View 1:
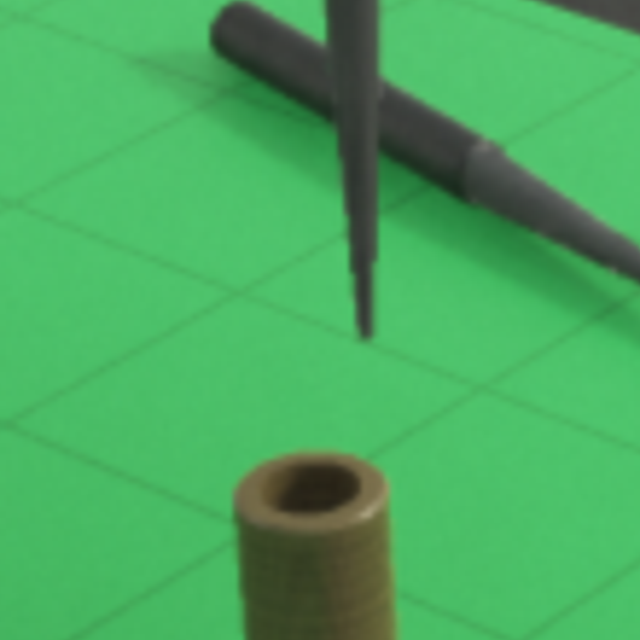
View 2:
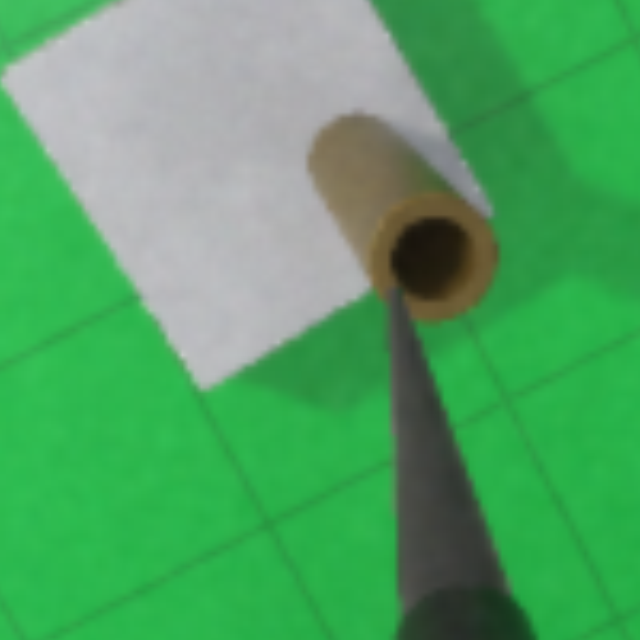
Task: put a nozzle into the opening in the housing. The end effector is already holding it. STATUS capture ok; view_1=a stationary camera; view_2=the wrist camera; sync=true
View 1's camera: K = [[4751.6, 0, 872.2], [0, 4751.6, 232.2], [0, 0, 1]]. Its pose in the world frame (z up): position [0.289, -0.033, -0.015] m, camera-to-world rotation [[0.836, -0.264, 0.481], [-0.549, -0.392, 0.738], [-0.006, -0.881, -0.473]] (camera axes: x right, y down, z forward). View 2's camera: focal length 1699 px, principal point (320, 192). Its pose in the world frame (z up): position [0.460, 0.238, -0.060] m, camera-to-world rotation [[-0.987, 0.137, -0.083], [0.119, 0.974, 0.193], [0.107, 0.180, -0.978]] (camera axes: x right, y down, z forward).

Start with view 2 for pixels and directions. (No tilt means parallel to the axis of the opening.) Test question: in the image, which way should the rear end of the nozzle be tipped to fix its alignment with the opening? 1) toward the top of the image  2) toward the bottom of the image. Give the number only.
1

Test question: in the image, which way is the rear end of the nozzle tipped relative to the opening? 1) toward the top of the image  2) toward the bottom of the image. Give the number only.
2

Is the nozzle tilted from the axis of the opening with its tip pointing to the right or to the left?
Right

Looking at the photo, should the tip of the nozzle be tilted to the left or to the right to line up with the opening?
To the left.

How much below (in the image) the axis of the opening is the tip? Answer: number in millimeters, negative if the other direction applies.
0
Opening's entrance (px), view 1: (310, 488)
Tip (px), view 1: (366, 336)
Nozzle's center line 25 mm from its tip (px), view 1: (354, 47)
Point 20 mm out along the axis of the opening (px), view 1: (295, 278)
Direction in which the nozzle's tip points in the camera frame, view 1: [0.01, 0.95, 0.32]
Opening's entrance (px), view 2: (433, 259)
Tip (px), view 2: (394, 293)
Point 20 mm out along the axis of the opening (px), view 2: (473, 309)
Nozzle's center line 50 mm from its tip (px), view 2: (454, 595)
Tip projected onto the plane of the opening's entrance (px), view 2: (374, 262)
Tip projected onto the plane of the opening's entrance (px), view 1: (375, 470)

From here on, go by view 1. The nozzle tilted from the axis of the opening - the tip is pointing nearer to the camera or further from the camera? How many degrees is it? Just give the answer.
Nearer, 9 degrees
